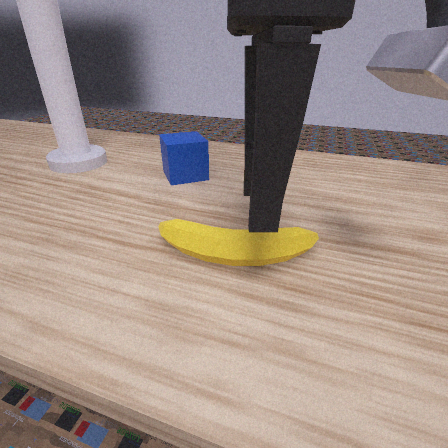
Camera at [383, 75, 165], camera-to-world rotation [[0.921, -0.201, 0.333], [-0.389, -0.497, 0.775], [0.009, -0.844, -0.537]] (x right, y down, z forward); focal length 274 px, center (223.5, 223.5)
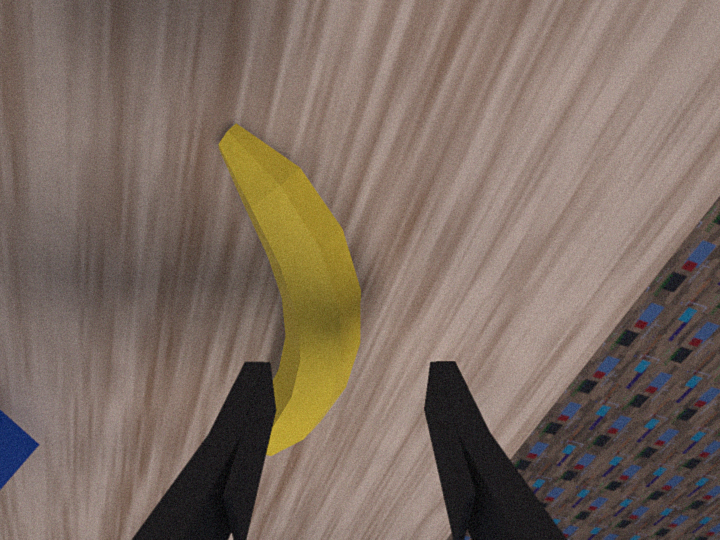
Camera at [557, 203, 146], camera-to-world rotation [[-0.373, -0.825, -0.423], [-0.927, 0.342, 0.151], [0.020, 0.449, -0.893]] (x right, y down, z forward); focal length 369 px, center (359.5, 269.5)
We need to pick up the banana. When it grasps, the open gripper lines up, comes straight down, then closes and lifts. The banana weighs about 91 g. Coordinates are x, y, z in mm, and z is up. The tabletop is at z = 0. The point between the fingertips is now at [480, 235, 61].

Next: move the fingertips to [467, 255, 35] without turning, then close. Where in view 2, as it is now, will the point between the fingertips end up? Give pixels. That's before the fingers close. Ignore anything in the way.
[317, 376]

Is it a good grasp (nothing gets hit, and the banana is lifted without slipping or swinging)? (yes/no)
no
